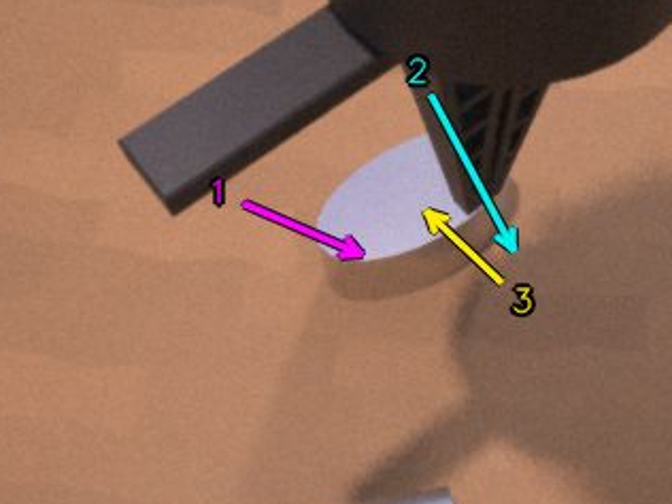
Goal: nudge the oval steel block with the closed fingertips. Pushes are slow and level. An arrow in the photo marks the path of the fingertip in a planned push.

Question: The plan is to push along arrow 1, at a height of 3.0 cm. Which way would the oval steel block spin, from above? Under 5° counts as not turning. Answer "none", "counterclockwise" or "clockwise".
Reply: counterclockwise
